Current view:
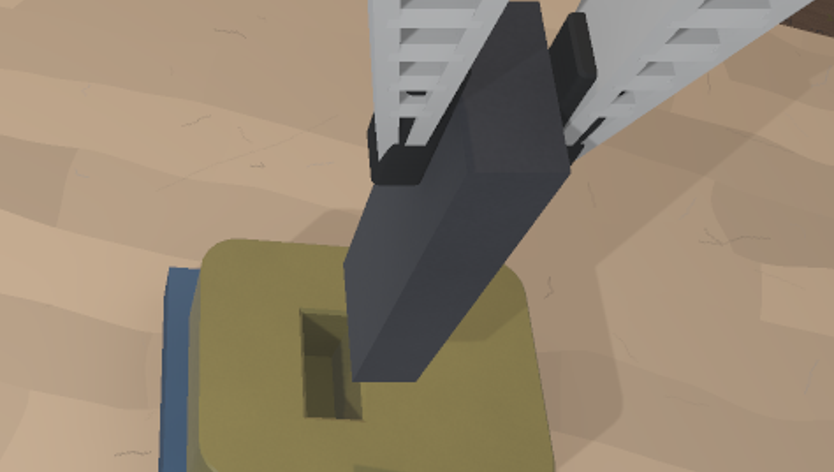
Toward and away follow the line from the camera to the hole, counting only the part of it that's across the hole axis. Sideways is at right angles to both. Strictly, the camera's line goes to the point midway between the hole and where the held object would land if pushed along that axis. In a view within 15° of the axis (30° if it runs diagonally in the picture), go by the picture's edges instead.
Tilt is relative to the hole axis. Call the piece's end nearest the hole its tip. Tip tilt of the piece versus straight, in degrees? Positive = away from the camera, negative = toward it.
+7.0°
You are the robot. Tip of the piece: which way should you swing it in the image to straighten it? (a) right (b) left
b
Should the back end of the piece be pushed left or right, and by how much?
Right, 2.3°
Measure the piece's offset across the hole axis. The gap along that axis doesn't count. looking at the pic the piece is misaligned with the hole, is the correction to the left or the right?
to the left
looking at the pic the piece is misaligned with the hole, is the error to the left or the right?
to the right
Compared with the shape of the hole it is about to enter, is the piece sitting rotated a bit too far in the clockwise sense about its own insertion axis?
No
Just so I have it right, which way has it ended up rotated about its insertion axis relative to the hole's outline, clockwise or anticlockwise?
Anticlockwise
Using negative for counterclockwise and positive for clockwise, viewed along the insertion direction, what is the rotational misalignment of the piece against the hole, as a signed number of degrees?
-1.6°
